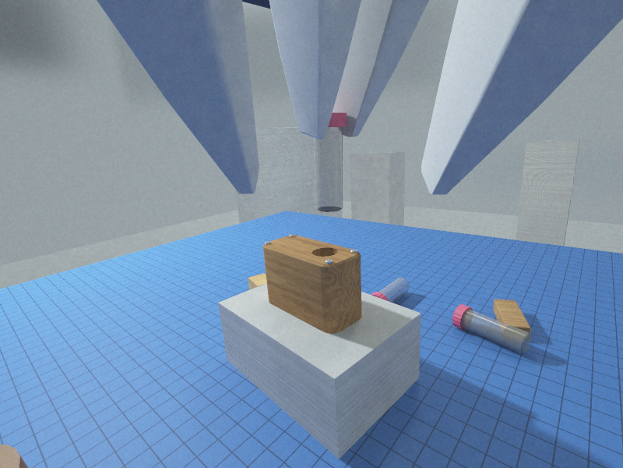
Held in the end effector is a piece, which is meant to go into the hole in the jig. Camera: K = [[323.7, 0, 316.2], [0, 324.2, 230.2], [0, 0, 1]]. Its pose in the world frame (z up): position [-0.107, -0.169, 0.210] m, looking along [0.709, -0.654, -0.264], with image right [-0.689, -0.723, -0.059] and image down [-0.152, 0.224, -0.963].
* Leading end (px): [329, 208]
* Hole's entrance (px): [325, 251]
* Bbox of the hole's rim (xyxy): [312, 247, 338, 256]
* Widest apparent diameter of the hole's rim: 26 px
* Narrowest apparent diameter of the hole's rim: 9 px
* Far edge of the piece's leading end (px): [329, 206]
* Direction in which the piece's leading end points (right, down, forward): [0.03, 0.95, 0.30]

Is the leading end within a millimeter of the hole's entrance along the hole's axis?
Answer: No
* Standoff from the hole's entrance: 31.2 mm
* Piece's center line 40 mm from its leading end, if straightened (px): [326, 146]
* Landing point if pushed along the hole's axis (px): [331, 253]

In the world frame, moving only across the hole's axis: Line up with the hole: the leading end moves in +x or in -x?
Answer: +x

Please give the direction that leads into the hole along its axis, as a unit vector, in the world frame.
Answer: [0.00, 0.00, -1.00]

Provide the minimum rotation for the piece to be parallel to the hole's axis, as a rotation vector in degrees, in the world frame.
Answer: [0, 3, 0]

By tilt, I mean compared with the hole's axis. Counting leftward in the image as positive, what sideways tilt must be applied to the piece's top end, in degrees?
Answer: 2°

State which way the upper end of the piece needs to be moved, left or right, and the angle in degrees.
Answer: Left, 2 degrees

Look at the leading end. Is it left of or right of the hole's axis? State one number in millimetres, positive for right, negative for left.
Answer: 4.4
